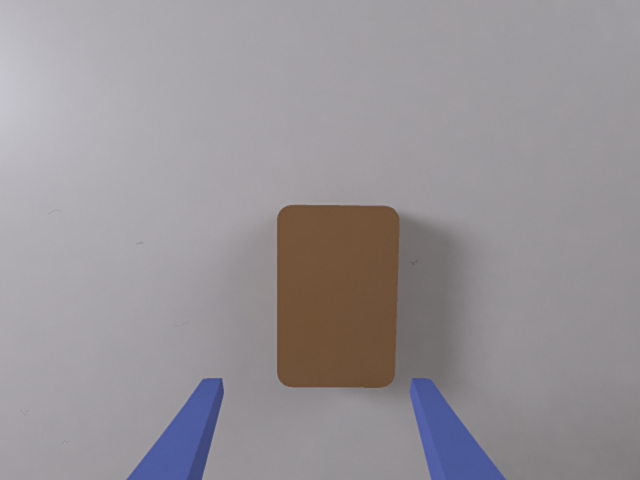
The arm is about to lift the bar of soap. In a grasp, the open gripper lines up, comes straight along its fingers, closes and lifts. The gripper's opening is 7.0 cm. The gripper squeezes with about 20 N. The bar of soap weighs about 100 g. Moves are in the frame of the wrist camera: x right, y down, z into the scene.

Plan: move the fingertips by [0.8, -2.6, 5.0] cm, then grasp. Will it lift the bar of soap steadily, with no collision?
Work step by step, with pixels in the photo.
Open fingertips: [264, 295] and [402, 295]
Their height above the table: 1.1 cm
Way in: clear.
The fingers overlap it by 1.7 cm from their tips.
Width at the pads: 5.6 cm
Once gripped, the pads press on it head-on.
Weight: about 100 g
Center of mass: [335, 292]
The pads can hold that.
Answer: Yes.

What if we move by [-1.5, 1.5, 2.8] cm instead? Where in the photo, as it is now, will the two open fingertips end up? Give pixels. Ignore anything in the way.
[205, 394] and [361, 394]

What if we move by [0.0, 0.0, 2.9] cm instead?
[239, 359] and [395, 359]

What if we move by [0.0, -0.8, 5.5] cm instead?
[250, 327] and [384, 327]

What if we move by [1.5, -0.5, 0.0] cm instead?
[262, 370] and [450, 371]

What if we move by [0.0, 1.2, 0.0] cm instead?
[223, 418] and [410, 418]

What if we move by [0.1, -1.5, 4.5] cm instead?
[249, 319] and [391, 319]

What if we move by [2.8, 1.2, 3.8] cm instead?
[303, 378] and [450, 378]
